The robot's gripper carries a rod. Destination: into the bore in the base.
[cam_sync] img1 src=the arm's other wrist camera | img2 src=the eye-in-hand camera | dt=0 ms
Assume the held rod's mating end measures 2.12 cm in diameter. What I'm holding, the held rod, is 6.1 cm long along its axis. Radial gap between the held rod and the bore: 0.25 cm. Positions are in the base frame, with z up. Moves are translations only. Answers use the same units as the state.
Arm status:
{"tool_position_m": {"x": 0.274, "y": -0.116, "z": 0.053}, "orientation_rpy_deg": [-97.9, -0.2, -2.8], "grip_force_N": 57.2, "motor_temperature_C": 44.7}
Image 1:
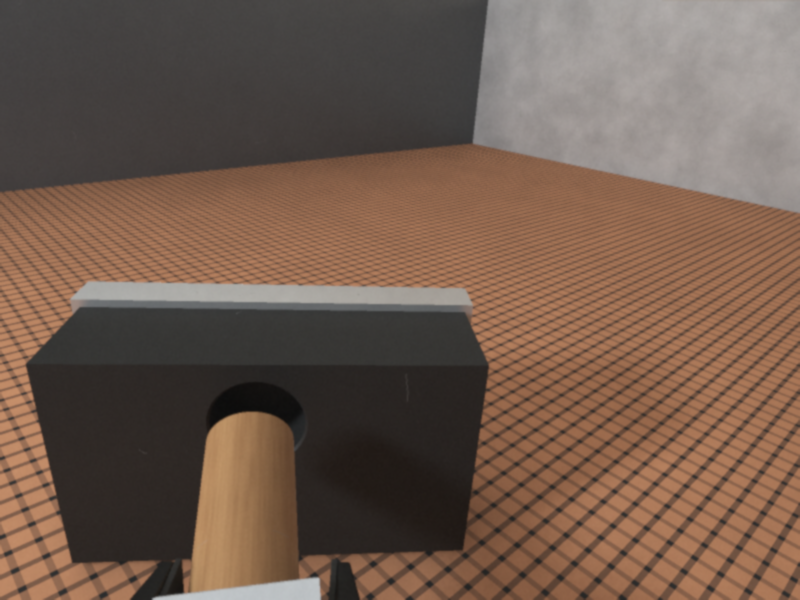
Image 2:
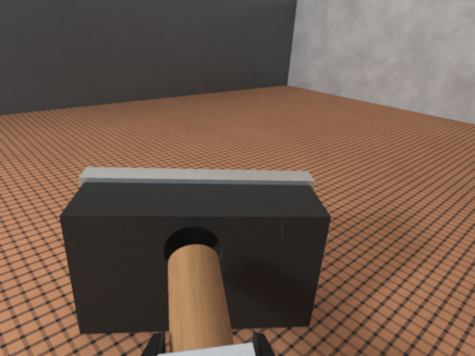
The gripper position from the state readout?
{"x": 0.274, "y": -0.116, "z": 0.053}
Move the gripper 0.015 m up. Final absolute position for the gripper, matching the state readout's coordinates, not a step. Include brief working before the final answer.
Now at {"x": 0.274, "y": -0.116, "z": 0.053}
Move by {"x": 0.000, "y": 0.000, "z": 0.015}
x: 0.274 + 0.000 = 0.274
y: -0.116 + 0.000 = -0.116
z: 0.053 + 0.015 = 0.068
=> {"x": 0.274, "y": -0.116, "z": 0.068}
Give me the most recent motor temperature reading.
44.7 C
